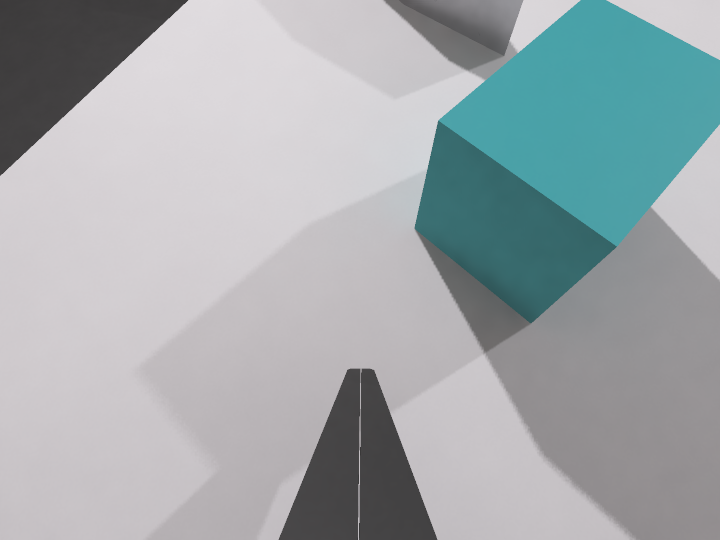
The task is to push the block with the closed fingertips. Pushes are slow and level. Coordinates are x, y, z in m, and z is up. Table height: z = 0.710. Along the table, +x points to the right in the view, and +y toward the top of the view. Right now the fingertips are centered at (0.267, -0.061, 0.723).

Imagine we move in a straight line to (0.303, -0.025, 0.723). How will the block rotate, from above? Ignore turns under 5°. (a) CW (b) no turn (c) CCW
b

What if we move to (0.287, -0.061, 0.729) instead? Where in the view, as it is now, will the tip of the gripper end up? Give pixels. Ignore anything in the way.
(451, 370)

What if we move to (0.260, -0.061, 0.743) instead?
(323, 353)
